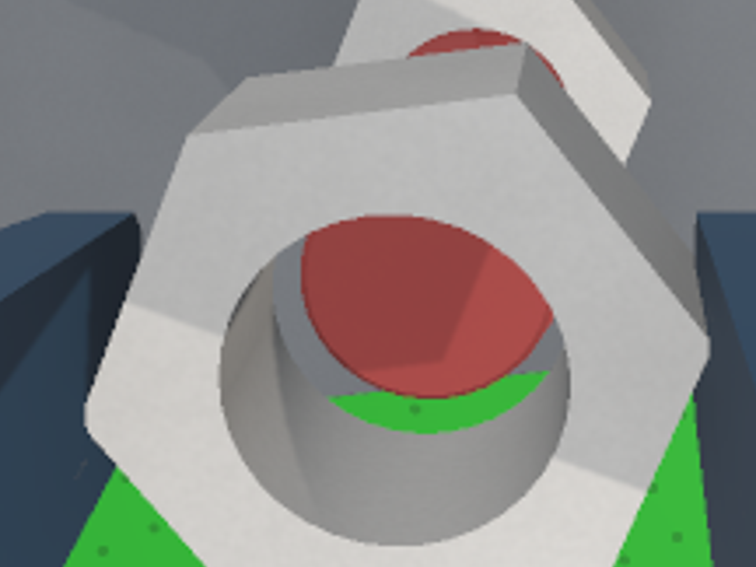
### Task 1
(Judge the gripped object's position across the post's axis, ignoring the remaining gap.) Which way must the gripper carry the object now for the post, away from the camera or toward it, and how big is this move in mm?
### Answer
Away from the camera, 3.9 mm.
